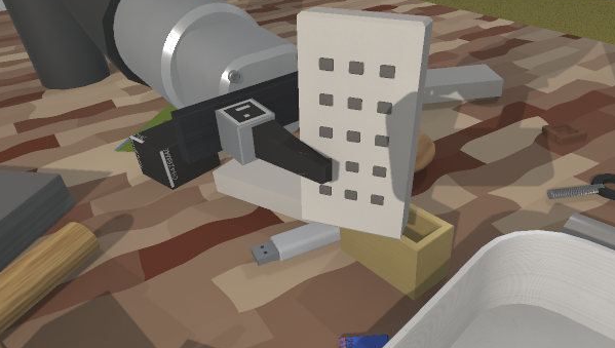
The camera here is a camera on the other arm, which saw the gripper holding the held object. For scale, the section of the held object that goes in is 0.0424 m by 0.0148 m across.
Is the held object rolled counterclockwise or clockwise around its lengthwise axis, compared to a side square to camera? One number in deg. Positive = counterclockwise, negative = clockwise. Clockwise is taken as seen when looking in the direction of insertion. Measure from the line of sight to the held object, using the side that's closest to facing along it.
-15.9
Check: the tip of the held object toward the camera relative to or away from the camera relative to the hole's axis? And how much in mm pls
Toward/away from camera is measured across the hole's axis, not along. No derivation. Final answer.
Toward, 24.6 mm
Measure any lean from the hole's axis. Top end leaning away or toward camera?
away
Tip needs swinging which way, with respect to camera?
Away from the camera.
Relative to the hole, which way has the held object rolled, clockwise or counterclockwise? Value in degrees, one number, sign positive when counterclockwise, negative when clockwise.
30.1
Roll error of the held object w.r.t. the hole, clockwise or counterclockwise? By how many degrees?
Counterclockwise, 30.1°
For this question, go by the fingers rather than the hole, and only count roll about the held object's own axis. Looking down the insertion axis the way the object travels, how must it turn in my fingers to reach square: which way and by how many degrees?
Clockwise, 30.1 degrees
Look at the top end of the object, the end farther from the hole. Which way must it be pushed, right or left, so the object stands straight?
Left
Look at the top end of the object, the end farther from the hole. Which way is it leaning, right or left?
Right
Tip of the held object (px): x=355, y=222
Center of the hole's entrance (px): x=393, y=213
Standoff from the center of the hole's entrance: 13.5 mm
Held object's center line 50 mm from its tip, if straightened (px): x=350, y=110
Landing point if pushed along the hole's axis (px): x=356, y=246
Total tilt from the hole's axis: 6.5°
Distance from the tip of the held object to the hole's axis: 30.2 mm
